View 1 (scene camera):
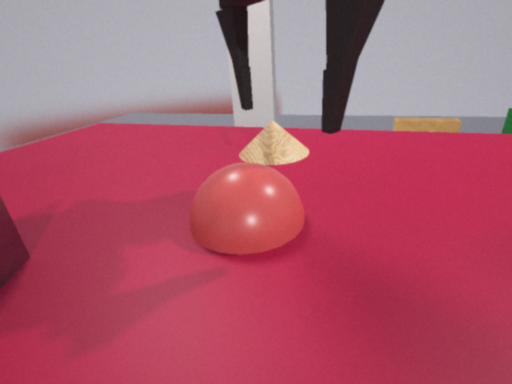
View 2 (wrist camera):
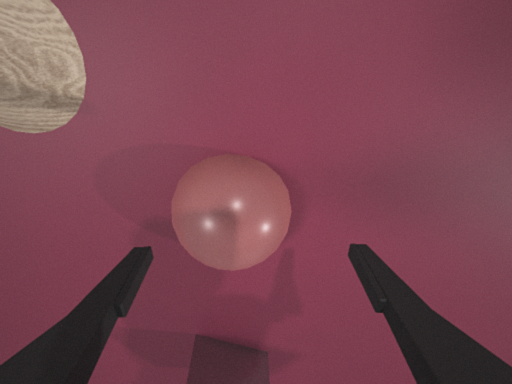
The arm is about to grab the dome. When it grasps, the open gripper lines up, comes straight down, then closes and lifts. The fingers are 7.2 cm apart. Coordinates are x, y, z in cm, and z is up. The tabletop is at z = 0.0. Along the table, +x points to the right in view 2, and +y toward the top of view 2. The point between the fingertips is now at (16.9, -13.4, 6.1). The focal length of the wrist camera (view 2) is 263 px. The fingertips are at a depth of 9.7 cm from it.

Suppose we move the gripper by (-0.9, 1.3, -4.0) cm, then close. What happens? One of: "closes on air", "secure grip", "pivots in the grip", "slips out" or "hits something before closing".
closes on air
